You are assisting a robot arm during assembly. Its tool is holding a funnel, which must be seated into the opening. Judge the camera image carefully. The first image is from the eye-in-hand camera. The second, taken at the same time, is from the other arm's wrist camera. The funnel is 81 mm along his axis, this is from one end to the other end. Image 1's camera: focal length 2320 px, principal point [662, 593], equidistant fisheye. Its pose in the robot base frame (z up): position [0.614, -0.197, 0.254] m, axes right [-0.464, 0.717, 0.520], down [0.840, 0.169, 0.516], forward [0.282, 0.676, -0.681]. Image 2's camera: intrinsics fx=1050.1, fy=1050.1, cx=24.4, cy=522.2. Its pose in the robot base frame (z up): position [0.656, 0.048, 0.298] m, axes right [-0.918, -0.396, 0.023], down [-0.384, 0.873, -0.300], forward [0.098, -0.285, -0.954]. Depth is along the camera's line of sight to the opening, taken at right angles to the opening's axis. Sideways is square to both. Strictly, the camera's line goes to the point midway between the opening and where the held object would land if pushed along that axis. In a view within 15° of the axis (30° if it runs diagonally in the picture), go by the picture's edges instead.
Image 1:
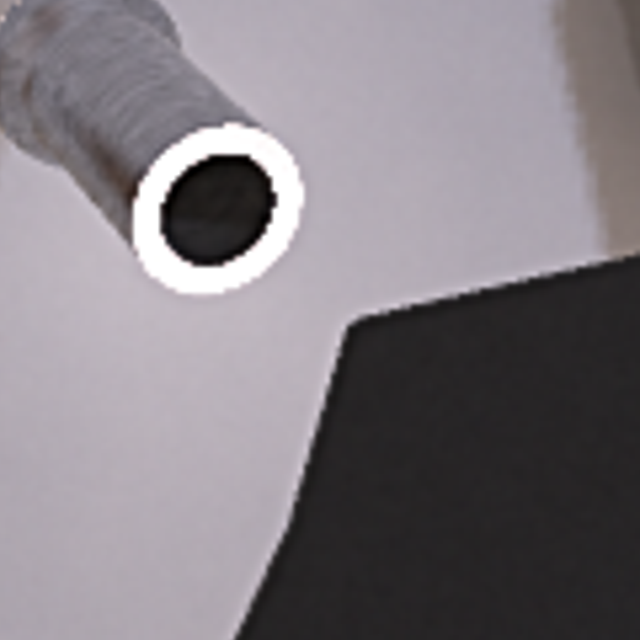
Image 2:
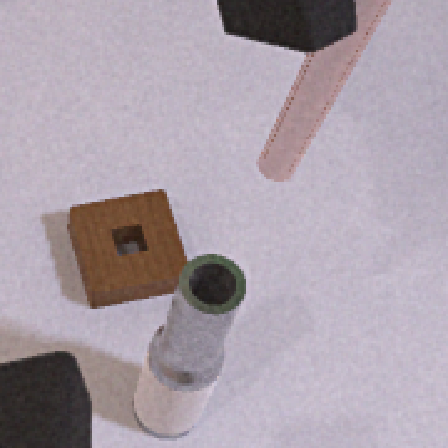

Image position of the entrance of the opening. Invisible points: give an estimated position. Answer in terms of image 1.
[218, 210]
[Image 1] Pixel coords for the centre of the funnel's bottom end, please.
[516, 440]
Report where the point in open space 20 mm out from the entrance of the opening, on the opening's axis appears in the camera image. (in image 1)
[306, 302]
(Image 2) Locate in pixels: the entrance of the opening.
[212, 283]
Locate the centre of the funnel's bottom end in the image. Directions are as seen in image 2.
[275, 167]
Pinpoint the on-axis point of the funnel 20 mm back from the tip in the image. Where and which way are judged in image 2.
[317, 85]
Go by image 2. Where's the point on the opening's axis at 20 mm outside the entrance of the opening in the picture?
[230, 237]
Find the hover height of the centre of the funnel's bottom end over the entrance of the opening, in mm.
50
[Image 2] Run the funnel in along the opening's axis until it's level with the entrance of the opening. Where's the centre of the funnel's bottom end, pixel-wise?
[222, 297]
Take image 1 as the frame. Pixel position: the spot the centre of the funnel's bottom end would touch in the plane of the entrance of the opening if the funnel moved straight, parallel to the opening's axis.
[256, 183]
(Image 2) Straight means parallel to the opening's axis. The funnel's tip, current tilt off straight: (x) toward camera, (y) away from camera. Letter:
x
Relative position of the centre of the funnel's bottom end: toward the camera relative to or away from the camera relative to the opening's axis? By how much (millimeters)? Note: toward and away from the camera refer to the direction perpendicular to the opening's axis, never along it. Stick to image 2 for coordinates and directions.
3 mm toward
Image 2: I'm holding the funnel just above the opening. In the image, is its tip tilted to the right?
No
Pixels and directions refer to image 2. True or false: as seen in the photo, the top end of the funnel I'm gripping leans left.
False
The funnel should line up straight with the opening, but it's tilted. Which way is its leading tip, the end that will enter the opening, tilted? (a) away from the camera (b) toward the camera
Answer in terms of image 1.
a
